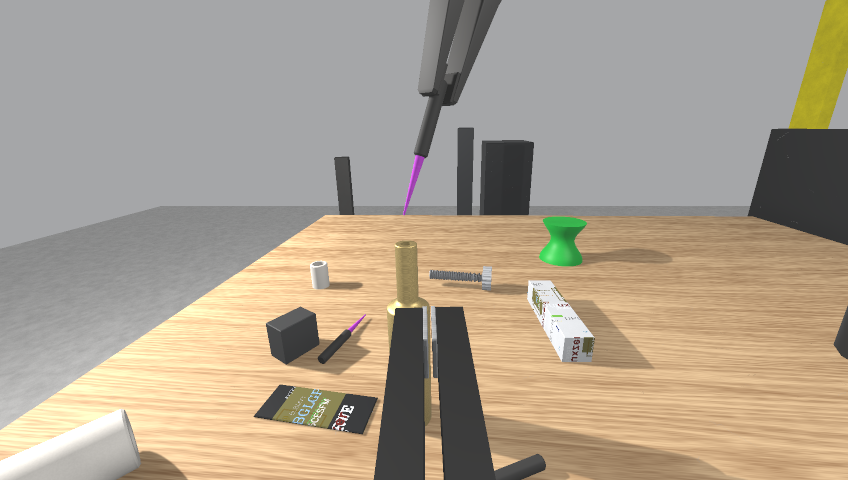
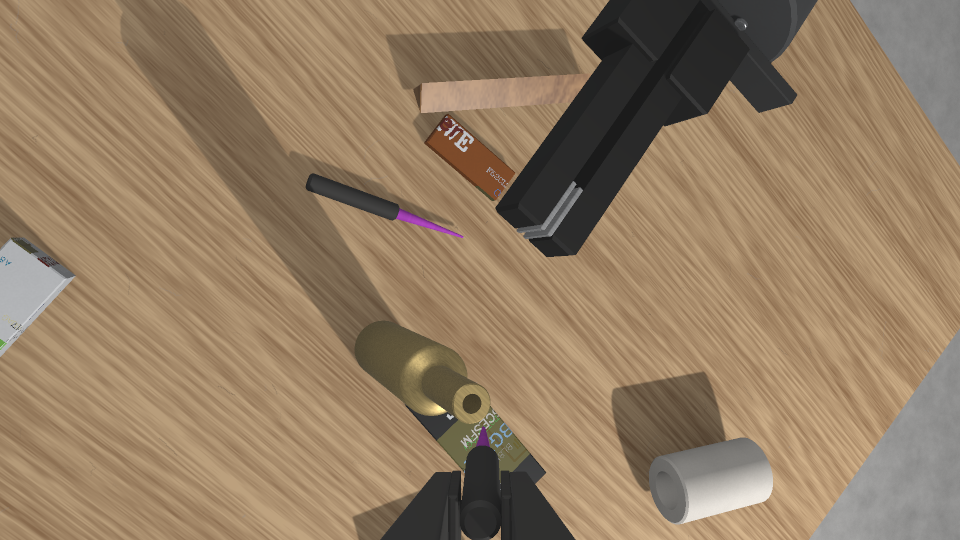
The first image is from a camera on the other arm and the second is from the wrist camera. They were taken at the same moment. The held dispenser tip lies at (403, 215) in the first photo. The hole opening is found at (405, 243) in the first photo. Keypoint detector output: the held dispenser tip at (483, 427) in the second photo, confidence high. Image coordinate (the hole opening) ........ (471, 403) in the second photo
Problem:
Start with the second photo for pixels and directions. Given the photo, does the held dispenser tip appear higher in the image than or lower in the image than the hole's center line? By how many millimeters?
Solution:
lower, 3.8 mm

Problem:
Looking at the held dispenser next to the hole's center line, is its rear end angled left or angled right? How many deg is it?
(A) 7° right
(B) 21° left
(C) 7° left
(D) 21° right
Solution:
B

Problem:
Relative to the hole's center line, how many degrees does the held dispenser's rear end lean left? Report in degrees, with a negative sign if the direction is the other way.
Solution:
21
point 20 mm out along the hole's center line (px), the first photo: (404, 210)
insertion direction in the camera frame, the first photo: [0.02, 0.95, 0.30]
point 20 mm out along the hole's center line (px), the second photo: (494, 417)
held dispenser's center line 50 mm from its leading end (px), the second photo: (481, 478)
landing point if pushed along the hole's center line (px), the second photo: (465, 415)
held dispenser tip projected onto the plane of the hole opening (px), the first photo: (404, 241)

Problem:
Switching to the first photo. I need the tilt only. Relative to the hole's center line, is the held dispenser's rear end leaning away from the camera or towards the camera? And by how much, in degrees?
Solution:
away, 12°
